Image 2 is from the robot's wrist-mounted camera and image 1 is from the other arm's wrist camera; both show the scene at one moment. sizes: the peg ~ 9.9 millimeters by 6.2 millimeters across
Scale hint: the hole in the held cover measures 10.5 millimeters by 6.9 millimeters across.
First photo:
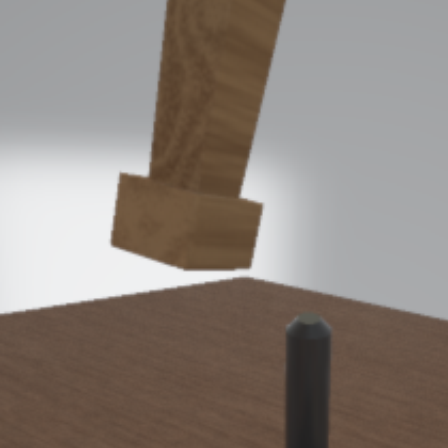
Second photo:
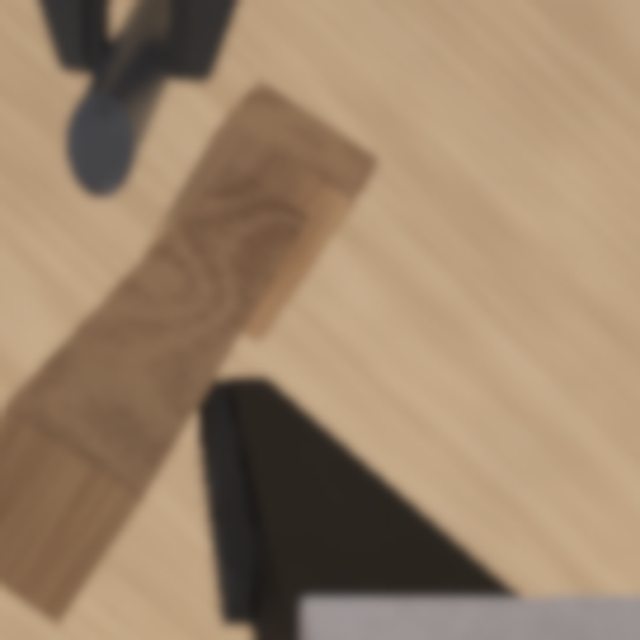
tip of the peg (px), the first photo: [308, 318]
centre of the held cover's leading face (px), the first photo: [183, 258]
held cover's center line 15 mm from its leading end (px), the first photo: [204, 133]
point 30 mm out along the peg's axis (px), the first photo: [313, 62]
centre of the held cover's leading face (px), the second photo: [274, 190]
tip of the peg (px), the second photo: [97, 152]
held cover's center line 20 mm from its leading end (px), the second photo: [192, 301]
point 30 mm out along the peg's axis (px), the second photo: [24, 303]
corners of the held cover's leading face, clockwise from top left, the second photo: [258, 76], [383, 159], [290, 296], [173, 219]
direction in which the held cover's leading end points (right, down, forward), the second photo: [0.35, -0.48, 0.80]
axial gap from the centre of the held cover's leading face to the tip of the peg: 7.5 mm
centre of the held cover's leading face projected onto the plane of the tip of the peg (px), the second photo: [282, 156]
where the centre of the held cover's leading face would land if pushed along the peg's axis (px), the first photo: [186, 317]
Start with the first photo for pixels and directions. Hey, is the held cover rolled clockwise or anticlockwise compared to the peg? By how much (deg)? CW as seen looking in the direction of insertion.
clockwise, 27°
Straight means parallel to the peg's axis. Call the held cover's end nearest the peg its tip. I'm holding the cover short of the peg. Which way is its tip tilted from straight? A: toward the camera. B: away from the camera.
A
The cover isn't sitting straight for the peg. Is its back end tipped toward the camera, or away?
Away
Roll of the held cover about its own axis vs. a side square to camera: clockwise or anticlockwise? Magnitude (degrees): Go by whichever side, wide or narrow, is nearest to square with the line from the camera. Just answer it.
clockwise, 34°
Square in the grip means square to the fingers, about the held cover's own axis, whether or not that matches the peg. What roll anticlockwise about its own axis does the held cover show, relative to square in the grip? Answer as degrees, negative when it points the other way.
-26
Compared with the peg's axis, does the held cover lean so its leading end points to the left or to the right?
left
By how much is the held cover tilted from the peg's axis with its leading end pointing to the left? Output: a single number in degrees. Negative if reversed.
12
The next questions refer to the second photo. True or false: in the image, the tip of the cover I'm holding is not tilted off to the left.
True
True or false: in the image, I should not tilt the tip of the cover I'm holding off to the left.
False
